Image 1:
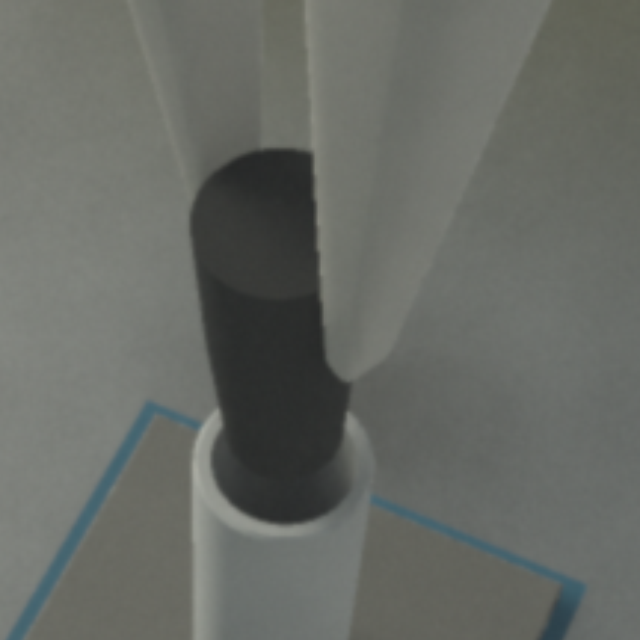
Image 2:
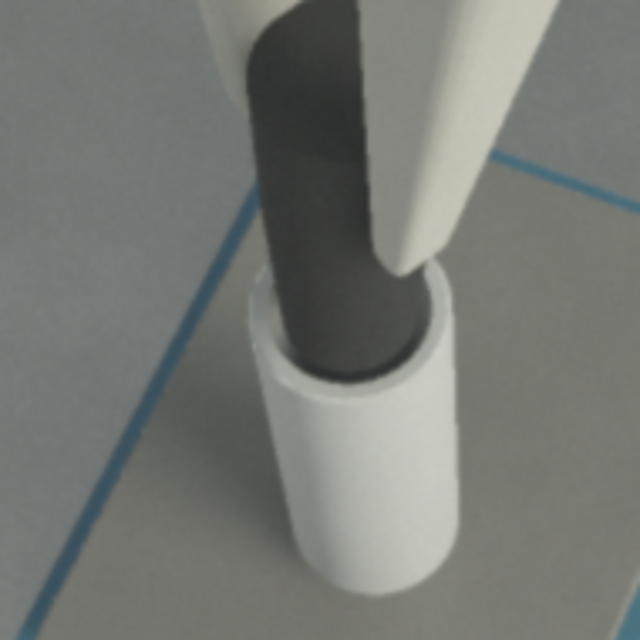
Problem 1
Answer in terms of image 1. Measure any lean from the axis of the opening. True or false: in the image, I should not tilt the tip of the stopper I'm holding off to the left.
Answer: False
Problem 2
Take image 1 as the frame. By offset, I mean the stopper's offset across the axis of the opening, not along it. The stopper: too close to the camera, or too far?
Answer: Too far
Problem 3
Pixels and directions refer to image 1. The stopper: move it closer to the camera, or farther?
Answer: Closer
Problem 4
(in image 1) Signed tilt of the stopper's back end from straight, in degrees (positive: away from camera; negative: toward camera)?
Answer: -3°
